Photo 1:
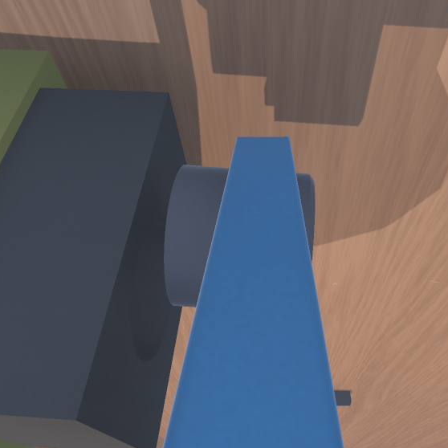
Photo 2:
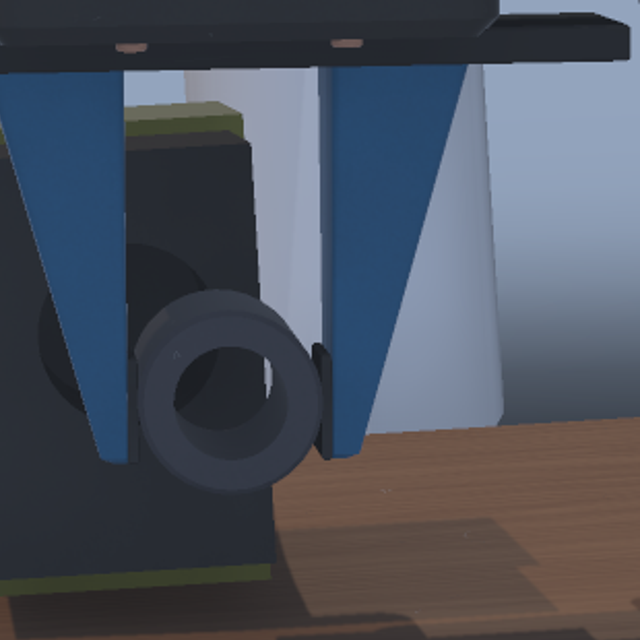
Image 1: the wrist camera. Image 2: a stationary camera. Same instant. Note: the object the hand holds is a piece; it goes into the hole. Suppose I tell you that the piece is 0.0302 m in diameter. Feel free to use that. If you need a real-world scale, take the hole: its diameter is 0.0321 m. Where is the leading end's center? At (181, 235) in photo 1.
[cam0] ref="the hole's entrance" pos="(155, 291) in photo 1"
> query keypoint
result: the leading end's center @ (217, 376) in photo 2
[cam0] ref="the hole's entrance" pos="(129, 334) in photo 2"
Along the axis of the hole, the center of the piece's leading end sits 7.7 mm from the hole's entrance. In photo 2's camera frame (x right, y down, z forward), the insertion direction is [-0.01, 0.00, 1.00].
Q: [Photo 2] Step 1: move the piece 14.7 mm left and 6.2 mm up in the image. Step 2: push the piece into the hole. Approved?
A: No. Swing the piece's back end 2° right, pivoting on its leading end. Then make that move, and slide it straight in.
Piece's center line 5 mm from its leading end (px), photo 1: (204, 236)
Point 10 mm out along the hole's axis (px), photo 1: (197, 293)
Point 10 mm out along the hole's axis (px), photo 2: (134, 342)
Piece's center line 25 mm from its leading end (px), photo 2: (229, 401)
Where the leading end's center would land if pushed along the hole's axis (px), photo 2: (212, 369)
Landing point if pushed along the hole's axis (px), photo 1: (147, 233)
